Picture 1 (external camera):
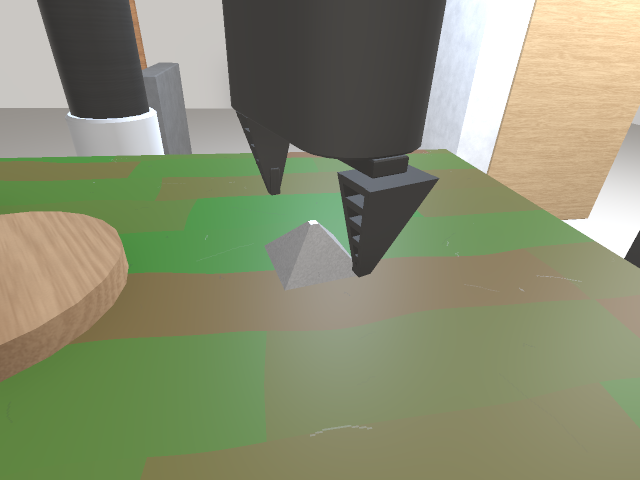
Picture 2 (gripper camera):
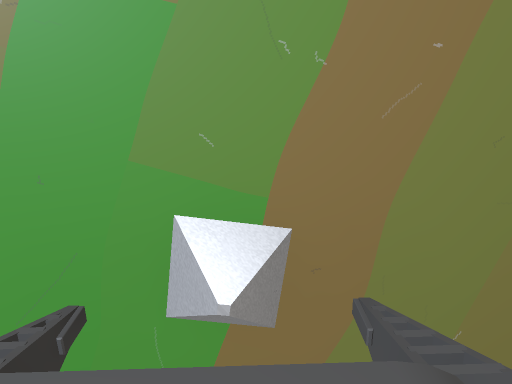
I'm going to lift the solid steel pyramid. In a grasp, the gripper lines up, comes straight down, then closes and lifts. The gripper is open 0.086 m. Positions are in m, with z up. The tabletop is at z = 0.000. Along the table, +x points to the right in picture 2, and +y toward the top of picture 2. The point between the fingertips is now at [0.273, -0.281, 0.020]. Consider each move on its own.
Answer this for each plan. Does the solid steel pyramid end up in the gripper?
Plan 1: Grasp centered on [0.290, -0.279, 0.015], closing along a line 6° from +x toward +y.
No.
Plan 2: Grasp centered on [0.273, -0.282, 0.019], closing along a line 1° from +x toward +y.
No.
